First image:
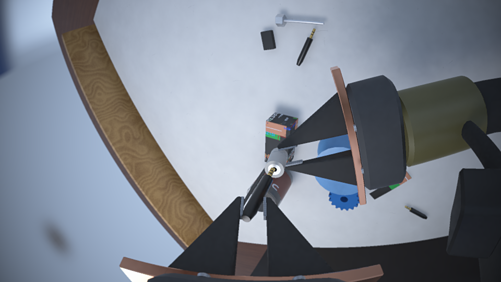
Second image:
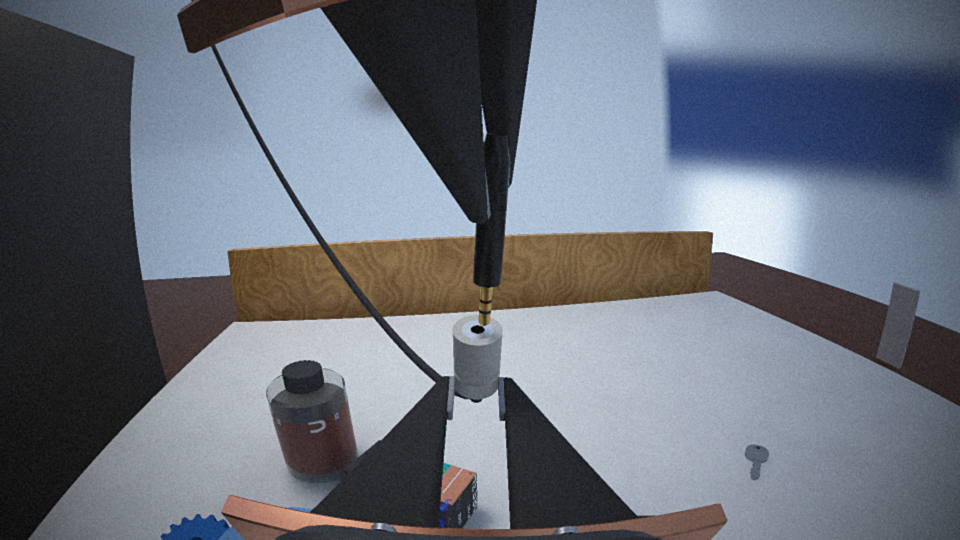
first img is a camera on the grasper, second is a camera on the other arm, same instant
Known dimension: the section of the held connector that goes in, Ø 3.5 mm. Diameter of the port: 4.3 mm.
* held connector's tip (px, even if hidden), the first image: x=272, y=169
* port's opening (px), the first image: x=274, y=169
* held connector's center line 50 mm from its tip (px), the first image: x=248, y=213
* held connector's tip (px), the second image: x=484, y=323
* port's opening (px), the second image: x=477, y=329
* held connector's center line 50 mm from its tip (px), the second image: x=495, y=151
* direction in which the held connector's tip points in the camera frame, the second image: [-0.05, 0.91, 0.42]
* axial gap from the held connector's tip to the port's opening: 2.2 mm
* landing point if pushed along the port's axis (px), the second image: x=483, y=329
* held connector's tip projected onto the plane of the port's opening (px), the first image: x=273, y=167
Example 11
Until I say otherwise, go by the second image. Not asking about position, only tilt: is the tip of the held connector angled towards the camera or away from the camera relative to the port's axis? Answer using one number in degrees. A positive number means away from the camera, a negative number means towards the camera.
-4
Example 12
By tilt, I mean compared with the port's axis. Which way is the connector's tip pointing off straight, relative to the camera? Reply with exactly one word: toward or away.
toward
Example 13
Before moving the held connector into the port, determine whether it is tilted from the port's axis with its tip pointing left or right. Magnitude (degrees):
left, 2°
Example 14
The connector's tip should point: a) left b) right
b
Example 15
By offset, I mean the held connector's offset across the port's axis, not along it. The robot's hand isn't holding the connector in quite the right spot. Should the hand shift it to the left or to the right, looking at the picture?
It should shift it to the left.
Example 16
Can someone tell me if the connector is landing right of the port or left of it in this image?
It's landing right of it.
